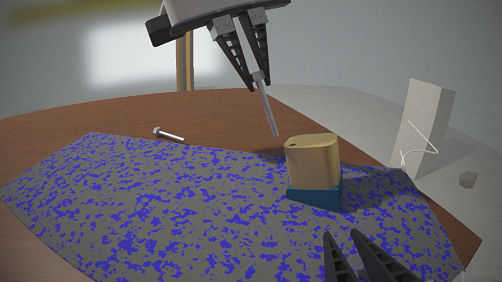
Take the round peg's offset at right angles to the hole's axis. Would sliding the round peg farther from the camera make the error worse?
Yes
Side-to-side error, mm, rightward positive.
-14.1 mm
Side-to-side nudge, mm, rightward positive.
14.1 mm
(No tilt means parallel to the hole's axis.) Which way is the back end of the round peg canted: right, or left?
It's canted left.
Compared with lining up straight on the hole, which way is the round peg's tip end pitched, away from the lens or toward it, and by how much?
Away from the lens, 4°
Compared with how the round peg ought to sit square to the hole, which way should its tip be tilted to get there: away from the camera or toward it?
Toward it
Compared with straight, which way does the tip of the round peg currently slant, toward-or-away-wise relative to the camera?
Away from the camera
